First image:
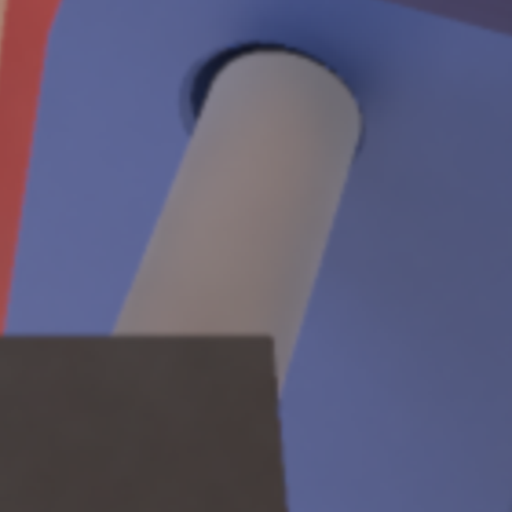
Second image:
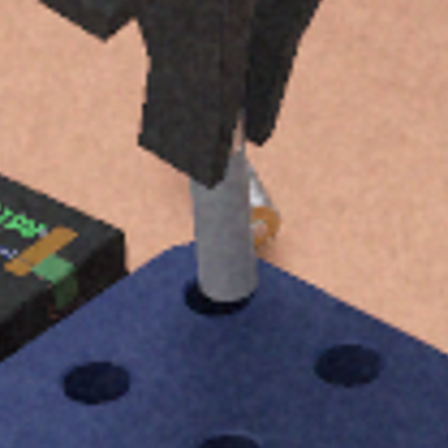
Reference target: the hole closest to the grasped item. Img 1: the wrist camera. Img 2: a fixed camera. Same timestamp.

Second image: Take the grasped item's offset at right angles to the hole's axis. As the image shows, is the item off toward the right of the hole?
Yes
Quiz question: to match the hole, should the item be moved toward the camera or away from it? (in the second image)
Toward it
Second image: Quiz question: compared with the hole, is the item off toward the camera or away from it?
Away from it
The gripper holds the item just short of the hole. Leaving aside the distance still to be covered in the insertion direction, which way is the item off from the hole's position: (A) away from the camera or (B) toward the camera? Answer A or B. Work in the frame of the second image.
A
